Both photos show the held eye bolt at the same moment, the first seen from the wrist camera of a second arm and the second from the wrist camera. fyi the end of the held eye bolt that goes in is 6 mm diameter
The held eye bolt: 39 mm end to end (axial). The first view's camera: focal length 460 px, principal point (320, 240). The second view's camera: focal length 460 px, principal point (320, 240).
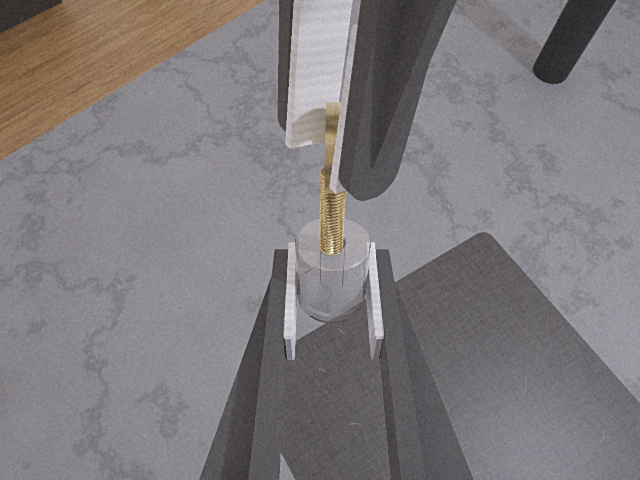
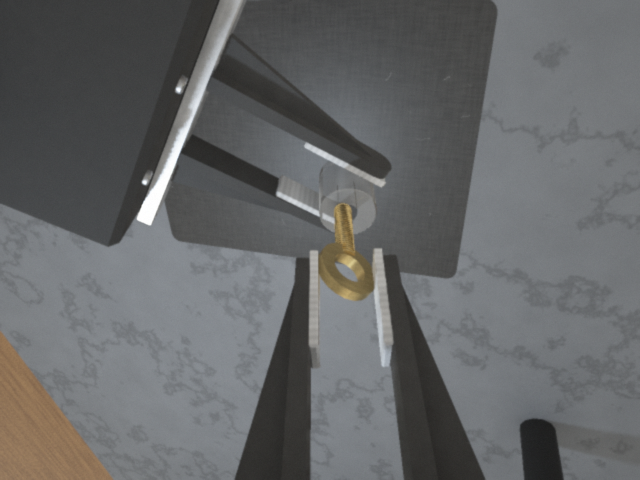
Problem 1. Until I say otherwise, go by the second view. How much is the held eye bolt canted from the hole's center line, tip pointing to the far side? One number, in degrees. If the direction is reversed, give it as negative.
0
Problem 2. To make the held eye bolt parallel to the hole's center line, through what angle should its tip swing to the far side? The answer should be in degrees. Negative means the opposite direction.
0
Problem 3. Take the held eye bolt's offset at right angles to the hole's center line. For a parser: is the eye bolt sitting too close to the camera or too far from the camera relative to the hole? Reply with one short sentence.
It is too close to the camera.
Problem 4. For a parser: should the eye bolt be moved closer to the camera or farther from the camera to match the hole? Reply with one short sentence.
It should be moved farther from the camera.
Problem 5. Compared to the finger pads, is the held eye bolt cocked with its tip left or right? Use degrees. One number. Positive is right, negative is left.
0
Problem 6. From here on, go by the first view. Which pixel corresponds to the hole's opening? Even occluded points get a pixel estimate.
(332, 241)
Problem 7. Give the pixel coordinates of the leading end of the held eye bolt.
(331, 247)
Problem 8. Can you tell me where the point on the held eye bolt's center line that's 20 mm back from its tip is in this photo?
(332, 185)
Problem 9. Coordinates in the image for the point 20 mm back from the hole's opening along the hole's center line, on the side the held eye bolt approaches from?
(334, 179)
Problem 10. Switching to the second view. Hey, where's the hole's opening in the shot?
(348, 213)
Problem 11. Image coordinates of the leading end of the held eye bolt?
(342, 209)
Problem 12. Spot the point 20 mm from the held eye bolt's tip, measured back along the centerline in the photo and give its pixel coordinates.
(345, 248)
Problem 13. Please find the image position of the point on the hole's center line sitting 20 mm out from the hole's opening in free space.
(351, 252)
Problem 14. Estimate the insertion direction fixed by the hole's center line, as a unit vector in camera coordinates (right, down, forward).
[0.00, -0.65, 0.76]
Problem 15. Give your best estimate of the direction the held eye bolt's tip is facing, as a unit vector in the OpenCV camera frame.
[0.00, -0.65, 0.76]
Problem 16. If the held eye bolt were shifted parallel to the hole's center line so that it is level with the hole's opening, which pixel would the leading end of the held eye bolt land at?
(342, 209)
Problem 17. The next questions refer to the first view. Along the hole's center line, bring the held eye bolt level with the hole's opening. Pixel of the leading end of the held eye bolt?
(331, 248)
